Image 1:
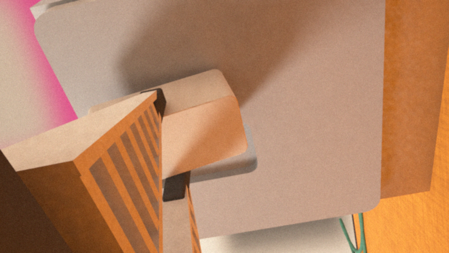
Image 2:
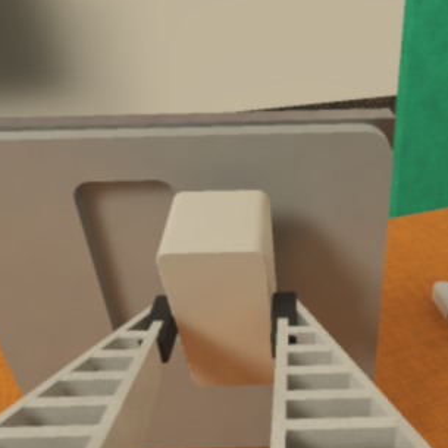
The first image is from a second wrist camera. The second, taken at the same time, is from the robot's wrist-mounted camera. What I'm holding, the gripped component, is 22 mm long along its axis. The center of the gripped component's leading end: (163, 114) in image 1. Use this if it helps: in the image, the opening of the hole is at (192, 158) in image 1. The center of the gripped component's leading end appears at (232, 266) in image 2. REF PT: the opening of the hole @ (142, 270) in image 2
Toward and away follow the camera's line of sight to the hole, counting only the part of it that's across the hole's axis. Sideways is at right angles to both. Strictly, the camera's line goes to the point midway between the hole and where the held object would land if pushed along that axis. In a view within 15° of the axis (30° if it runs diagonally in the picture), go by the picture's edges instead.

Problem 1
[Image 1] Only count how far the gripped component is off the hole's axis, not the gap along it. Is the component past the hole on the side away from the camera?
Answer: No

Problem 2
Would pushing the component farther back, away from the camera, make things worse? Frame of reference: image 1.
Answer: No

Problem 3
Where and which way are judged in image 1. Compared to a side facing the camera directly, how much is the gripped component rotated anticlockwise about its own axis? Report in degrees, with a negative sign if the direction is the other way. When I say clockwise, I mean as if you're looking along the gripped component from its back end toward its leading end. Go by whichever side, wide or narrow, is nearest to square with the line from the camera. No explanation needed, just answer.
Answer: 9

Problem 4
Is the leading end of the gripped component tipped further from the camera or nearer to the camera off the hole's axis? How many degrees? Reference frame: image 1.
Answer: further, 4 deg

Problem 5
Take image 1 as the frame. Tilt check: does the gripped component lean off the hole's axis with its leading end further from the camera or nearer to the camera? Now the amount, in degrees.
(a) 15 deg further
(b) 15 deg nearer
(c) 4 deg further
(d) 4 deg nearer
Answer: c

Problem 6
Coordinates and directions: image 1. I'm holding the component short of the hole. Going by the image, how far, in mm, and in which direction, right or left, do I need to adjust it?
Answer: 13.0 mm, right

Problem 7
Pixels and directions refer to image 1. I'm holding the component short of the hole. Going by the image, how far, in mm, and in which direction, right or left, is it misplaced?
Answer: 13.0 mm, left

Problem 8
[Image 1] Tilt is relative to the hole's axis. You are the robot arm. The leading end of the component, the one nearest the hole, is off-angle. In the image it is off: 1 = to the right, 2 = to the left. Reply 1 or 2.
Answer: 2
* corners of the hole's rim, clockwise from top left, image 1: (120, 144), (248, 119), (259, 170), (142, 192)
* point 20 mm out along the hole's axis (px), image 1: (189, 192)
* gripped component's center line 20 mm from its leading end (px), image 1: (169, 144)
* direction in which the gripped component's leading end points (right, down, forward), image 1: [-0.23, -0.51, 0.83]
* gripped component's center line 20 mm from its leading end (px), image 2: (225, 323)
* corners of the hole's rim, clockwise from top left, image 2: (69, 182), (174, 179), (202, 340), (116, 343)
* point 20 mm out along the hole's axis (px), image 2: (122, 311)
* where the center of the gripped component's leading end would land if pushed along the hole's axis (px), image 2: (234, 257)
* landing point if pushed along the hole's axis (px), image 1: (165, 106)

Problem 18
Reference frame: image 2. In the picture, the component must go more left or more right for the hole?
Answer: More left

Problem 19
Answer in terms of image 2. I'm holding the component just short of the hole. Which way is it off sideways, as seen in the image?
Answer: Right.
